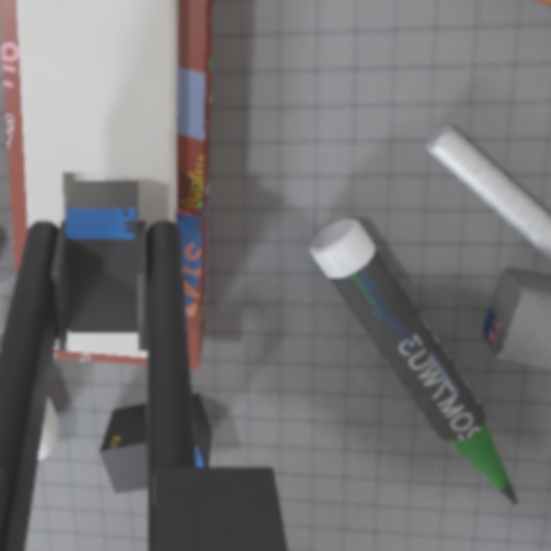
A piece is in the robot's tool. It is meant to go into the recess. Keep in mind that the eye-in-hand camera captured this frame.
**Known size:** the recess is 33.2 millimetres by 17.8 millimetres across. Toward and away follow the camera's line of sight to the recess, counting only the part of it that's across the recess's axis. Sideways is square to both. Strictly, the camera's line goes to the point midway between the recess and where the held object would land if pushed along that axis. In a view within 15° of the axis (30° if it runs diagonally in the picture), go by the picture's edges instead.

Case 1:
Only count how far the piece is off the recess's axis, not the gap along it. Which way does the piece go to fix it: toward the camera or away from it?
Away from the camera, 3 mm.
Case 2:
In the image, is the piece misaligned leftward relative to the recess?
No
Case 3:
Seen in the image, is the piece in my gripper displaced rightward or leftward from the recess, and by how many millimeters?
Rightward, 4 mm
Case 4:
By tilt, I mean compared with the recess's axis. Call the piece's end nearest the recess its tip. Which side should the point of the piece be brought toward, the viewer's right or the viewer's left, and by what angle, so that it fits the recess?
The viewer's right, 7.1°
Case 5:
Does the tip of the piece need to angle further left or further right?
Further right
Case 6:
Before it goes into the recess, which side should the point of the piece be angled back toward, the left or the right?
It should be angled back toward the right.
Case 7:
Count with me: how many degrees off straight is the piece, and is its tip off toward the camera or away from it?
5.6 degrees, away from the camera.
